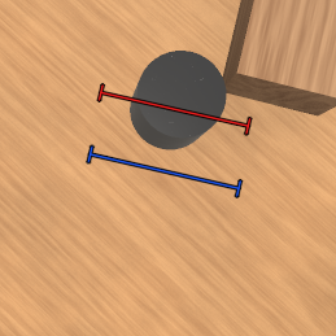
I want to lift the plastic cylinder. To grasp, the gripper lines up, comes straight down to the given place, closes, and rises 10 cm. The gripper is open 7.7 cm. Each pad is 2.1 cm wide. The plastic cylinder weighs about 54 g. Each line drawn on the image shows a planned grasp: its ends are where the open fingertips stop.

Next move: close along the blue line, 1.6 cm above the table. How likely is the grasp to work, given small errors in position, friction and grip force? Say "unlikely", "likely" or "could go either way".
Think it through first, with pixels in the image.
Open fingertips: (90, 154) and (238, 188)
Way in: clear.
Between the pads: nothing. They close 0.3 cm to the side of it.
Answer: unlikely
